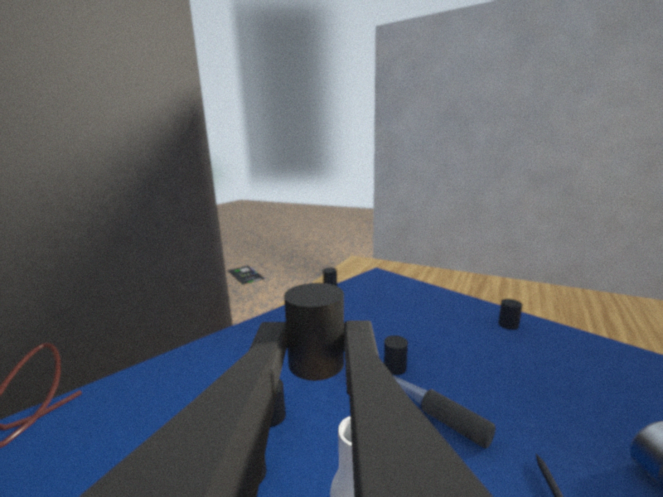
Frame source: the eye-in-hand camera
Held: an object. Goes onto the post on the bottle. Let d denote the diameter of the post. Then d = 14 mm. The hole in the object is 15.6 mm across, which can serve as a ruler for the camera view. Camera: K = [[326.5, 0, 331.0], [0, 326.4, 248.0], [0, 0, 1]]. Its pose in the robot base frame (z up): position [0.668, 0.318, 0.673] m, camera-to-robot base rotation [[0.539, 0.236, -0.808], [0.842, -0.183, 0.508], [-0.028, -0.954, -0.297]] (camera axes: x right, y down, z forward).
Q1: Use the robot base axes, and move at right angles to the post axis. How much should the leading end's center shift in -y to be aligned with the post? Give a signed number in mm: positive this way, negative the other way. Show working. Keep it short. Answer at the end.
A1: Move right ≈ 13.5 mm, along [0.54, 0.84, 0.00]
Move away from the camera ≈ 0.3 mm, along [-0.84, 0.54, 0.00]
y: 13.5 × 0.84 + 0.3 × 0.54 = 11.5 mm
Answer: -11.5

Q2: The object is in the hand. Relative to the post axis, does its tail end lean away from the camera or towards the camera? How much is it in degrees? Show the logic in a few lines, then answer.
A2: If it were straight, the object would be seen about 54° from end-on
It's seen about 55° from end-on
Its tail end leans 55 - 54 = 1° away from the camera, so its leading end points towards the camera
Answer: 1° away

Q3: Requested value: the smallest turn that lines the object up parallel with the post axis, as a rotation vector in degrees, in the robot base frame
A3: [1, 1, 0]

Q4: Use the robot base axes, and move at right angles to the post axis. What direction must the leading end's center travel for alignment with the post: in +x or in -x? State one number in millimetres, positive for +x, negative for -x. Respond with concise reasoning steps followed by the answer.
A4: Move right ≈ 13.5 mm, along [0.54, 0.84, 0.00]
Move away from the camera ≈ 0.3 mm, along [-0.84, 0.54, 0.00]
x: 13.5 × 0.54 + 0.3 × -0.84 = 7.0 mm
Answer: +7.0

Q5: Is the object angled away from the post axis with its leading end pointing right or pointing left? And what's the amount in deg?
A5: 0°

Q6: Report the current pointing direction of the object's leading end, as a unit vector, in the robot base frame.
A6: [0.02, -0.02, -1.00]

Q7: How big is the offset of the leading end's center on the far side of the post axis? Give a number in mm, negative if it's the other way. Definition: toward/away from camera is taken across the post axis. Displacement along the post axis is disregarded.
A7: -0.3
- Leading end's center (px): (316, 363)
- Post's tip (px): (357, 430)
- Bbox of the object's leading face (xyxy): [288, 347, 344, 381]
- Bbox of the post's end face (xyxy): [338, 414, 377, 447]
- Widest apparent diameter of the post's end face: 39 px
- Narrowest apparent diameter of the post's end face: 32 px
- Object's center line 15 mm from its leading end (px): (315, 322)
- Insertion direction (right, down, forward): [0.03, 0.95, 0.30]
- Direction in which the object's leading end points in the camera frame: [0.02, 0.96, 0.26]
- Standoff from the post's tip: 28.8 mm
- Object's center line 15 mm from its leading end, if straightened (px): (314, 322)
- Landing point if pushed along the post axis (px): (319, 431)
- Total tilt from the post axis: 2°
